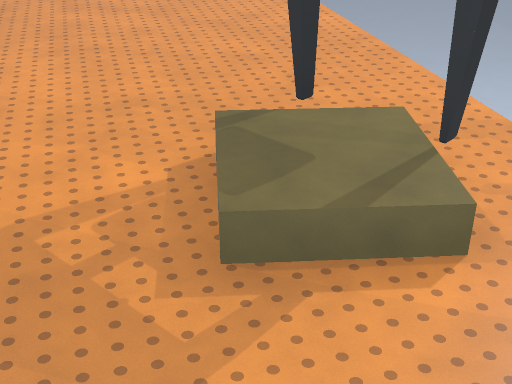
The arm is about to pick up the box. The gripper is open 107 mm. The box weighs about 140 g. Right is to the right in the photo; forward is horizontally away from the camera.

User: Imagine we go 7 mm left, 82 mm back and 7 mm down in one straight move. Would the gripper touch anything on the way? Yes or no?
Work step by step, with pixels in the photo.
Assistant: Path of the gripper's tip: [370, 117] to [379, 184]
Height above the table: 32 mm to 25 mm
After 15 mm, a finger hits the box at [301, 109].
Answer: Yes
